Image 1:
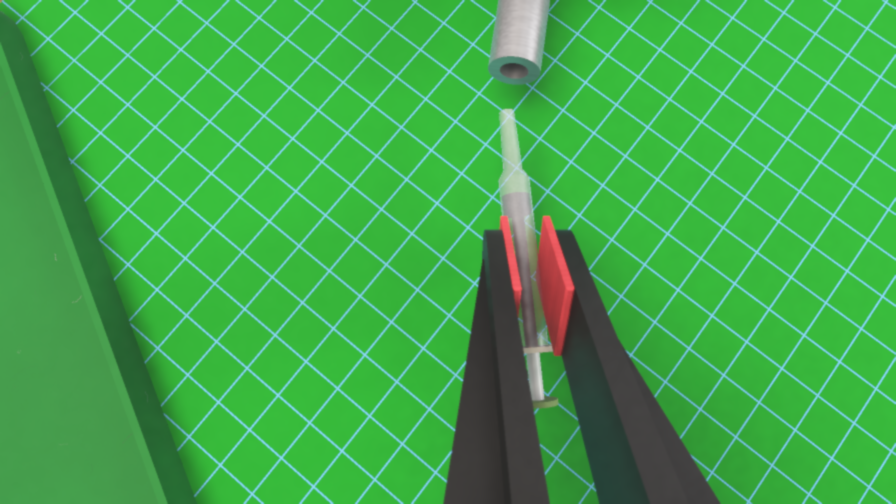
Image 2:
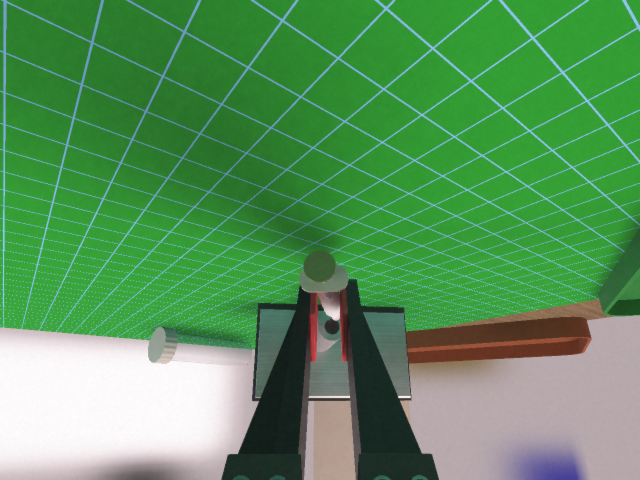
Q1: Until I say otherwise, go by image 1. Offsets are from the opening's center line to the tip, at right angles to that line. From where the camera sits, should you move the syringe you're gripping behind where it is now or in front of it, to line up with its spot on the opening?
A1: In front

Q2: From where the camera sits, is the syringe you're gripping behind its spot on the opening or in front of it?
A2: Behind

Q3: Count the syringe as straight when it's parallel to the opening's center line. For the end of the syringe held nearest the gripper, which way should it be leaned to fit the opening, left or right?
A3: left
